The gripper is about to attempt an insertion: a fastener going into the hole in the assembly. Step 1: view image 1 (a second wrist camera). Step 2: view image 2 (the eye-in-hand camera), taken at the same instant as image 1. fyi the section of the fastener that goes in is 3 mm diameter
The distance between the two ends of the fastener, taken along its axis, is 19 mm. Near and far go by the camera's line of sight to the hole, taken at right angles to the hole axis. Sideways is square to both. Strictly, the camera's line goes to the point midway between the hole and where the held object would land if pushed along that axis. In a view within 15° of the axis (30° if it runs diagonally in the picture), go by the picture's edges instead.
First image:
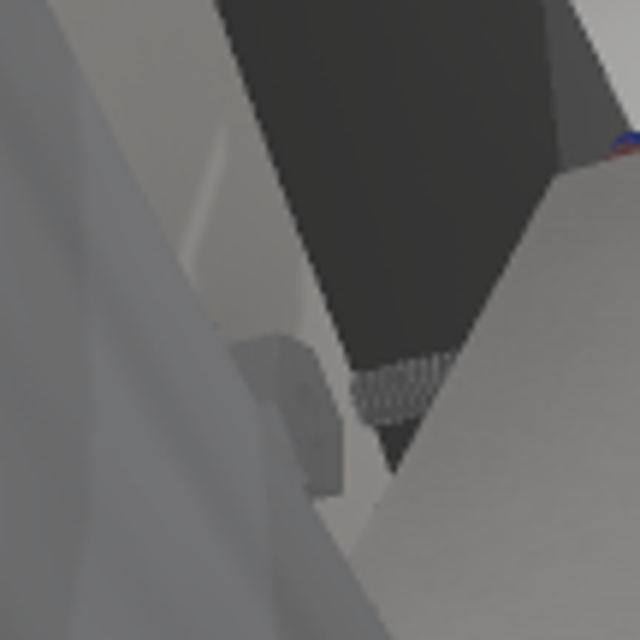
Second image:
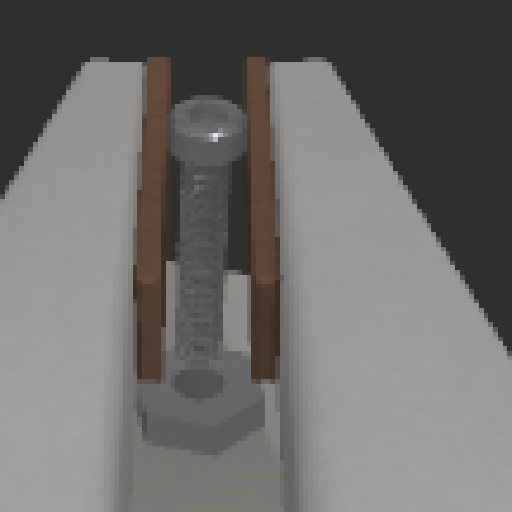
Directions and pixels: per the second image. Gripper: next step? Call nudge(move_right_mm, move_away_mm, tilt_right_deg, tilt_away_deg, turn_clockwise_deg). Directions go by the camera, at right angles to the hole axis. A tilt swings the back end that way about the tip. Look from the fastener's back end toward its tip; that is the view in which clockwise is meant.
nudge(0.0, 0.0, -2, 0, 0)

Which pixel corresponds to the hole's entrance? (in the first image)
(311, 414)

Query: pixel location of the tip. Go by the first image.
(360, 400)

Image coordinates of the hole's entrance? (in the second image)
(198, 383)

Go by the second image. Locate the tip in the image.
(198, 352)

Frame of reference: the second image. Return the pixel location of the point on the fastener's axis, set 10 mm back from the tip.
(203, 234)

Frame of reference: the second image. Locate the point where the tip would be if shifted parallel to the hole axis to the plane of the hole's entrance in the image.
(198, 382)

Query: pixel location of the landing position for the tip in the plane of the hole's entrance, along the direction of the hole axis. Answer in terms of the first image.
(311, 413)
